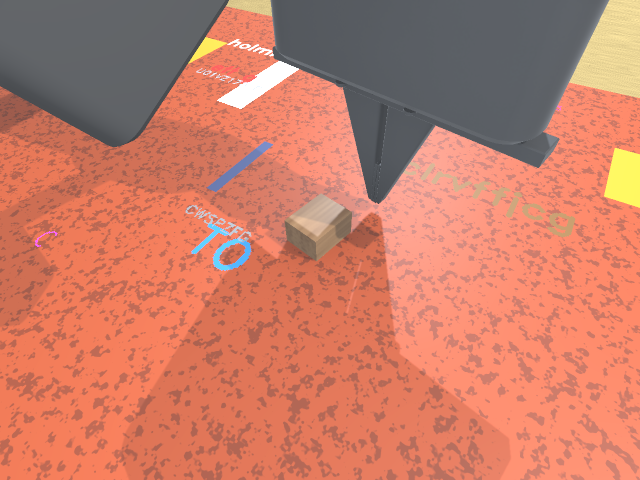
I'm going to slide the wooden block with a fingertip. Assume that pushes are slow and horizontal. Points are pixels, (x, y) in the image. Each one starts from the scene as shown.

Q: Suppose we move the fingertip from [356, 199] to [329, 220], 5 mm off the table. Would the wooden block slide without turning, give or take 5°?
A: Yes.

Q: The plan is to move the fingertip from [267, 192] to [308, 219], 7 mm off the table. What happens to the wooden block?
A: It slides along with almost no turn.

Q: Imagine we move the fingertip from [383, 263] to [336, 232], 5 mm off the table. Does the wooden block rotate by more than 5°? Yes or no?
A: Yes

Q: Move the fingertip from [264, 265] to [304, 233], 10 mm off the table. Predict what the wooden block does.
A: It slides along with almost no turn.

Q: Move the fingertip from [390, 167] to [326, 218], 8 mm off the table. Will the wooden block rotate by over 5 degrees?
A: No

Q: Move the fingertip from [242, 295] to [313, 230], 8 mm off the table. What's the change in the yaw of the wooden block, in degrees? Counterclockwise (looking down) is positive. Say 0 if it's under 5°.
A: 0

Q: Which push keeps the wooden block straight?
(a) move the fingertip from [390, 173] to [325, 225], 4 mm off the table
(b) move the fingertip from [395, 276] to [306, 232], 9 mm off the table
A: (a)

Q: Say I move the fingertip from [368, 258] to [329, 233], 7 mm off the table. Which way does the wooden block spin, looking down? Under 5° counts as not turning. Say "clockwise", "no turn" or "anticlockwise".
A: no turn

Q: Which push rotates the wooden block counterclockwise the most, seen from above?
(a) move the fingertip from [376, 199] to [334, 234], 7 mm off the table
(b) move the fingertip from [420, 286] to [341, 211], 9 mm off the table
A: (b)
